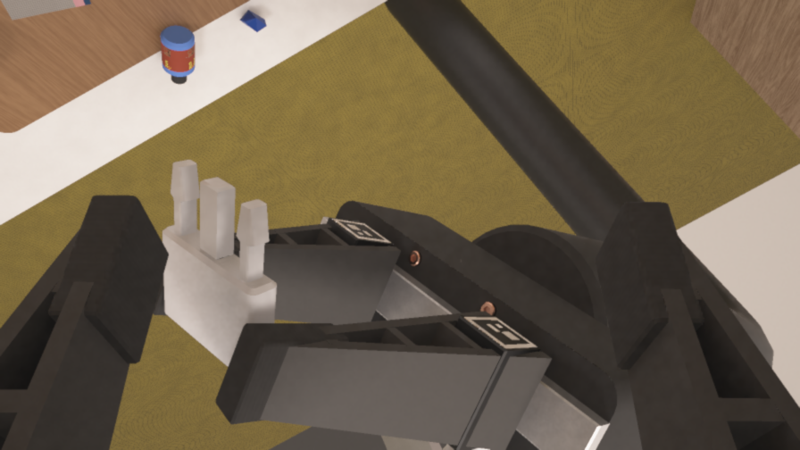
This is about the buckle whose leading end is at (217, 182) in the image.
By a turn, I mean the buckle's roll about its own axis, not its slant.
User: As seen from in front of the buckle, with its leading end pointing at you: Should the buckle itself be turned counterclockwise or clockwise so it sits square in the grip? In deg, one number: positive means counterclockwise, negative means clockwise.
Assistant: -10
